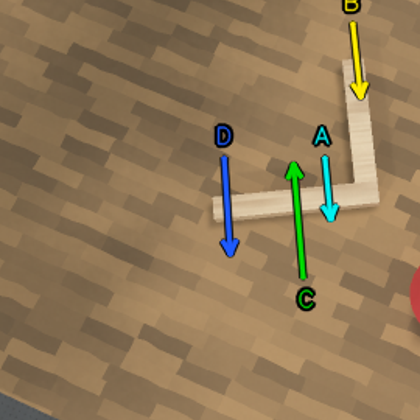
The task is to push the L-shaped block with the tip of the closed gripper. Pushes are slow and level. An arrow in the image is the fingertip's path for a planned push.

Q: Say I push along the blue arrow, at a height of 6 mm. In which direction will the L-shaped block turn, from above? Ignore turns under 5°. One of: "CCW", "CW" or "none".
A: CCW
